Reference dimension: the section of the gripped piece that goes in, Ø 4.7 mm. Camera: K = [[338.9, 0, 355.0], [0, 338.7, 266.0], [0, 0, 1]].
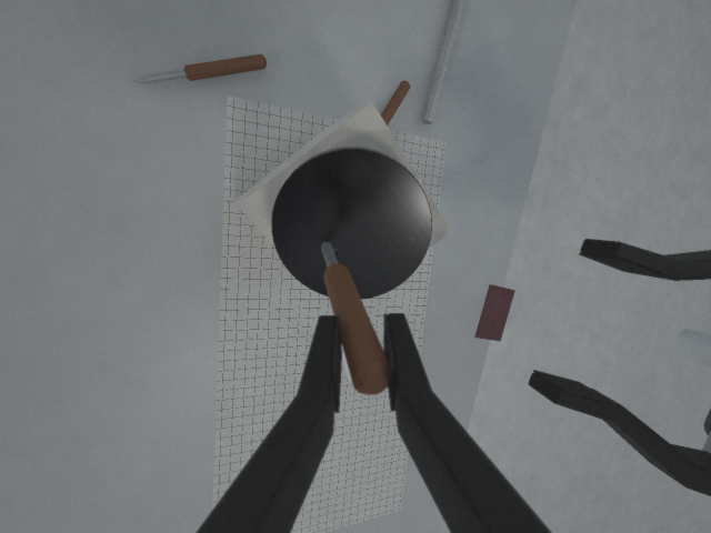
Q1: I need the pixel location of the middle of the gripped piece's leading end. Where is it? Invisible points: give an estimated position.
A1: (324, 241)

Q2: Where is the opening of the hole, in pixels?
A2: (332, 252)

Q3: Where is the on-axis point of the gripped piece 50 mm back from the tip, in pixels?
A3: (343, 294)

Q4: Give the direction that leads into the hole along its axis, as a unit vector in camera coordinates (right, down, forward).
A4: [0.00, -0.45, 0.89]

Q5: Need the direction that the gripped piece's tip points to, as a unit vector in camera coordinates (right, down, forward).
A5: [-0.21, -0.42, 0.88]

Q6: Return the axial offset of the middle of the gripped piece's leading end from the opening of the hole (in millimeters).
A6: 0.2 mm

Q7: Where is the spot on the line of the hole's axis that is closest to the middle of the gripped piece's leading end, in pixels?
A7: (332, 253)

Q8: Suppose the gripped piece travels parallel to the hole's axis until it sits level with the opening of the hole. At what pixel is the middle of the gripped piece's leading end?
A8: (324, 241)

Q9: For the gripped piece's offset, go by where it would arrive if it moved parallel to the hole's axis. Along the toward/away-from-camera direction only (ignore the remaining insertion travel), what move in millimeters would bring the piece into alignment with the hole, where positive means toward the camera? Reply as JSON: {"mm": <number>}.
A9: {"mm": -5.0}

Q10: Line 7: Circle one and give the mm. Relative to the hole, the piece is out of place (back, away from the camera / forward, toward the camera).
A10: Forward, toward the camera, 5.0 mm

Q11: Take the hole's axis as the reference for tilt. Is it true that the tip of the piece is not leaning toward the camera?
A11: Yes

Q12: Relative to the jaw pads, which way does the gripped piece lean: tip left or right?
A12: Left

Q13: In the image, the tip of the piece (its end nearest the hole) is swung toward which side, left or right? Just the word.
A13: left

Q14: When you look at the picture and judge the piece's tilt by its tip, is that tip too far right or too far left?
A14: The tip is too far left.
